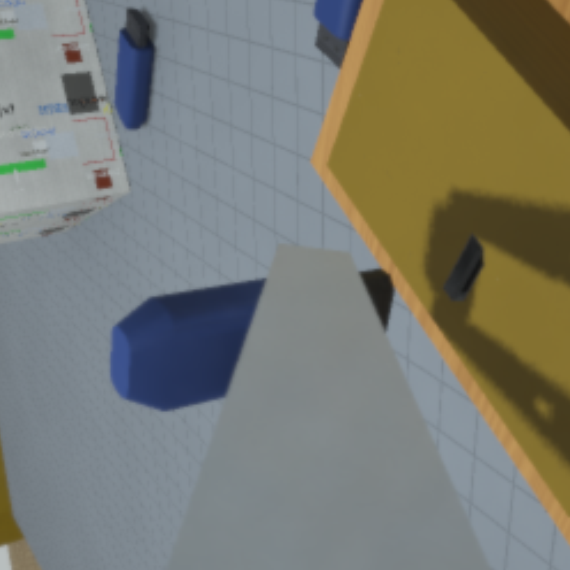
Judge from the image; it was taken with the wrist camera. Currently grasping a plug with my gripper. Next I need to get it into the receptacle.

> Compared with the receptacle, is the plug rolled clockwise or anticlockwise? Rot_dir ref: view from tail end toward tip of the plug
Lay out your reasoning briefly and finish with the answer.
Across its tip, its midline runs from (376, 344) to (390, 273)
Matched to the receptacle, that would run from (368, 334) to (398, 282)
So it's rolled about 21° anticlockwise
So: anticlockwise

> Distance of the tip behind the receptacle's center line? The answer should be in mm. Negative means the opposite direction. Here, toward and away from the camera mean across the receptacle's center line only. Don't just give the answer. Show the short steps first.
Tip at (382, 309), receptacle at (465, 272)
Gap along the axis ≈ 19.9 mm
Pushed straight in, it lands at (471, 286)
Its miss has a component of 2.6 px toward the viewer
Scale that way ≈ 3.37 px/mm
Offset = 2.6 / 3.37 = 0.8 mm
So: -0.8

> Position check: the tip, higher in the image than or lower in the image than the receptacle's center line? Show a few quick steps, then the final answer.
Tip at (382, 309), receptacle at (465, 272)
Gap along the axis ≈ 19.9 mm
Pushed straight in, it lands at (471, 286)
Its miss has a component of 14.9 px toward the bottom of the picture
Scale that way ≈ 5.43 px/mm
Offset = 14.9 / 5.43 = 2.7 mm
So: lower

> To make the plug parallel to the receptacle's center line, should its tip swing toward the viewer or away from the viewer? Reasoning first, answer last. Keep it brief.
If it were straight, the plug would be seen about 58° from end-on
It's seen about 53° from end-on
Its tail end leans 58 - 53 = 5° toward the viewer, so its tip points away from the viewer
So: toward

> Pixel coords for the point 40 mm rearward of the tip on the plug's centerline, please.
(175, 351)

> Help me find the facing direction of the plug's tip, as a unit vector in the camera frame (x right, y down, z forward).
[0.83, -0.17, 0.53]

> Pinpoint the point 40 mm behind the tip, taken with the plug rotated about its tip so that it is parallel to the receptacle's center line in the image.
(170, 365)
